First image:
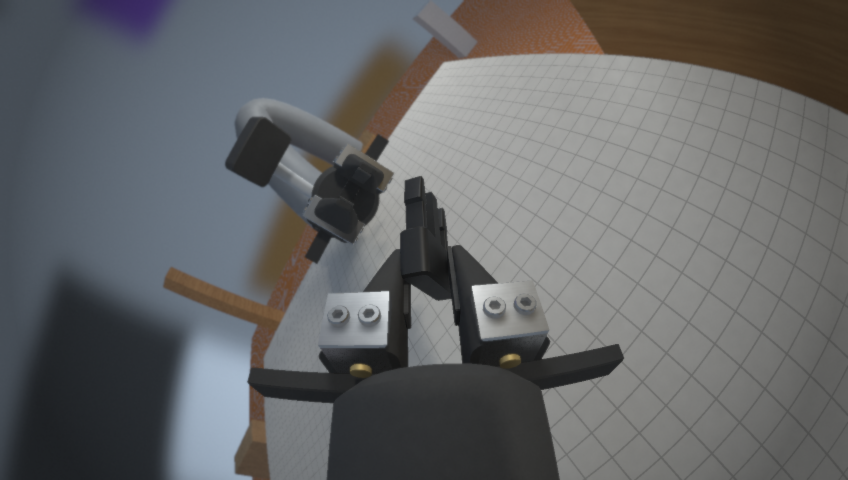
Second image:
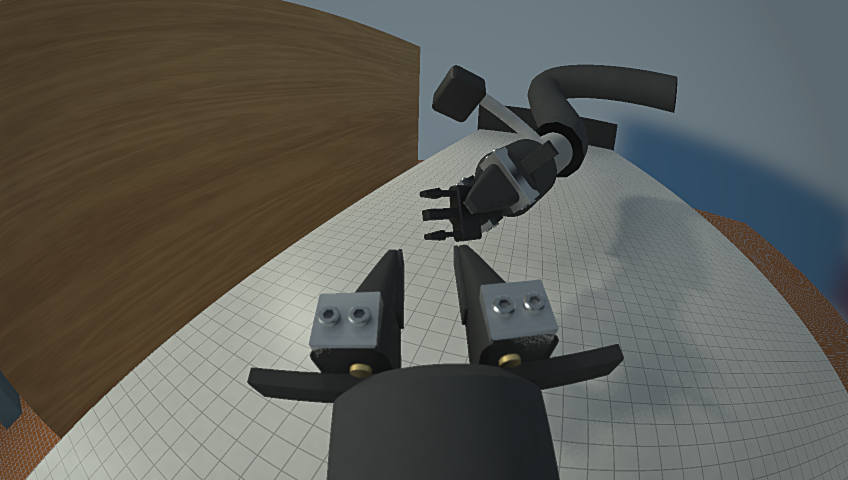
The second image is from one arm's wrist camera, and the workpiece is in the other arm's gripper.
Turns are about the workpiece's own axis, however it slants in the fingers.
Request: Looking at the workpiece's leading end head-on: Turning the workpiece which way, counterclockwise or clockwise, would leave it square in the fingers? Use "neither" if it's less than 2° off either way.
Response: Counterclockwise
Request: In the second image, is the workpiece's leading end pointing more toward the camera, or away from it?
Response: Toward
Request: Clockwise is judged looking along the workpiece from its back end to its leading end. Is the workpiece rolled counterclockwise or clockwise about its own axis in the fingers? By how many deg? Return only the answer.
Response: Counterclockwise, 19°
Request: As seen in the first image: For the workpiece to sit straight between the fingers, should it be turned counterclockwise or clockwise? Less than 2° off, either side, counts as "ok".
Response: Clockwise
